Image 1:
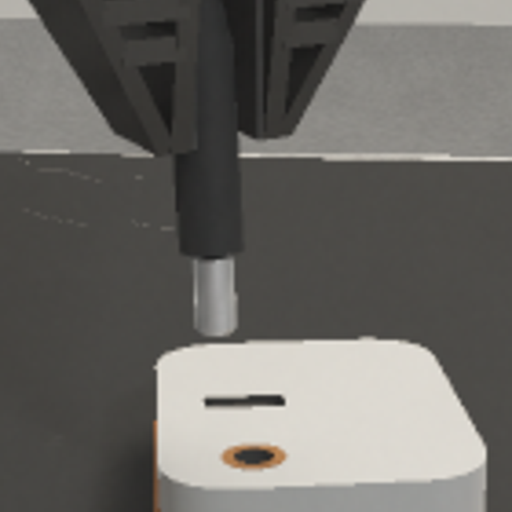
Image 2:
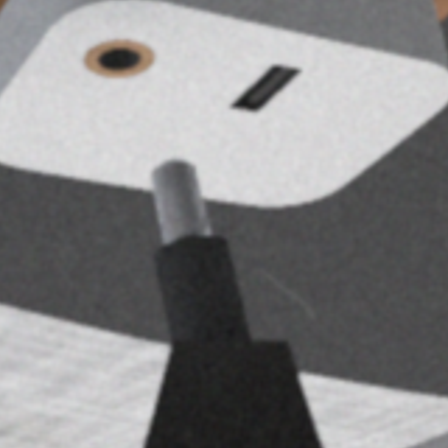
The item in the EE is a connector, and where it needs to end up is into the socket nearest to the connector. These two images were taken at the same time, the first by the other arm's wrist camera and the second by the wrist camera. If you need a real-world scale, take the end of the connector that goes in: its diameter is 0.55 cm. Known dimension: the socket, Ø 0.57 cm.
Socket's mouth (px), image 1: (253, 456)
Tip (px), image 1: (216, 333)
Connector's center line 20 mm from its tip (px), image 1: (207, 182)
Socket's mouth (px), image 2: (119, 59)
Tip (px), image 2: (171, 165)
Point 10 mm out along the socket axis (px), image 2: (123, 127)
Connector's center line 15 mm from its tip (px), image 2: (197, 281)
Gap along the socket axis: 16.8 mm
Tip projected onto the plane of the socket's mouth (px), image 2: (161, 47)
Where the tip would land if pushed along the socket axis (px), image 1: (221, 447)

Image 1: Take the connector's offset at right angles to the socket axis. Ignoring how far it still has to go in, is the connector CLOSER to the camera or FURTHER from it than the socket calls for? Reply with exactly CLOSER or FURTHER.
FURTHER

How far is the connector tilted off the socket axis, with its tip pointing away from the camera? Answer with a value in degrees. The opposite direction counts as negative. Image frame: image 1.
-7

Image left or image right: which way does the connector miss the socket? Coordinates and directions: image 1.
Image left

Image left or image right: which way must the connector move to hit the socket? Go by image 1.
Image right

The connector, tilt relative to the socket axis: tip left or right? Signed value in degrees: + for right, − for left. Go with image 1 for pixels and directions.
1
